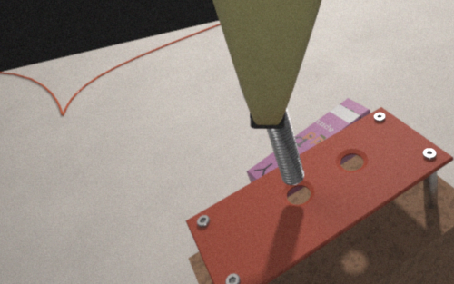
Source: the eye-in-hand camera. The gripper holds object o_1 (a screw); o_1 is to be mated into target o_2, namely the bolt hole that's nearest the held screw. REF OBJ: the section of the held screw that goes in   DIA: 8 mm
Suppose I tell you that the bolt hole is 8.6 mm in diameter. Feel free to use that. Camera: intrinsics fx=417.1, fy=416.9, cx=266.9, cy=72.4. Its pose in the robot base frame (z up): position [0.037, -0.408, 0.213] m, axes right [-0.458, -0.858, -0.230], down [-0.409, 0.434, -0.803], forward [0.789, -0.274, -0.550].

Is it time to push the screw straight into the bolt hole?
Yes. It's lined up and straight, so push it straight in.

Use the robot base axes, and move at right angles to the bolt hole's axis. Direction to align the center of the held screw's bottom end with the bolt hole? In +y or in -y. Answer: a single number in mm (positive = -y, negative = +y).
0

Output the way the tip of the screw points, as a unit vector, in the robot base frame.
[0.00, 0.00, -1.00]

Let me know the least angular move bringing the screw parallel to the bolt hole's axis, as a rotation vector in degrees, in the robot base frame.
[0, 0, 0]

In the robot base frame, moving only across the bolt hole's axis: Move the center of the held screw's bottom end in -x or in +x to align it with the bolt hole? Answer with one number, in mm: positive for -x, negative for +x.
0
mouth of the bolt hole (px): (298, 193)
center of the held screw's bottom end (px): (293, 177)
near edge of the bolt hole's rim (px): (300, 202)
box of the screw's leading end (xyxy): [282, 168, 304, 186]
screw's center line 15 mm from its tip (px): (284, 146)
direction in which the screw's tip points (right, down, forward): [0.23, 0.80, 0.55]
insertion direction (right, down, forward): [0.23, 0.80, 0.55]
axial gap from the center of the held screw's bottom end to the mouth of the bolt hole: 8 mm
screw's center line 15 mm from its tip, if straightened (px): (284, 146)
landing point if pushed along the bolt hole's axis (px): (298, 192)
